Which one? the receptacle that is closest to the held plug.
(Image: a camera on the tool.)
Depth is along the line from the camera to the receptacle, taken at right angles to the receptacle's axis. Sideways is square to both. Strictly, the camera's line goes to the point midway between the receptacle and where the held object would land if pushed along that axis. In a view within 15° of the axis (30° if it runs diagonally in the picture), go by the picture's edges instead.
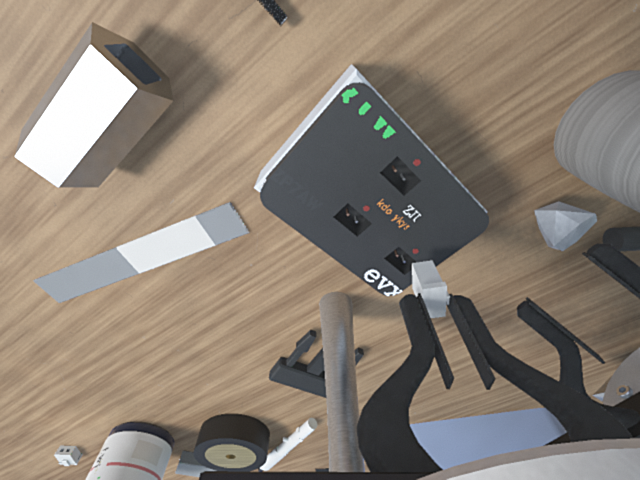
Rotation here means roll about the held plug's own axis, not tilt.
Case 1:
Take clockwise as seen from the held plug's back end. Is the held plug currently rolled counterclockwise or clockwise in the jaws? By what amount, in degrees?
12° counterclockwise
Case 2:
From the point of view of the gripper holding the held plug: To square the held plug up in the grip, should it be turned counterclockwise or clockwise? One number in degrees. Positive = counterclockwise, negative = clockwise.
-12
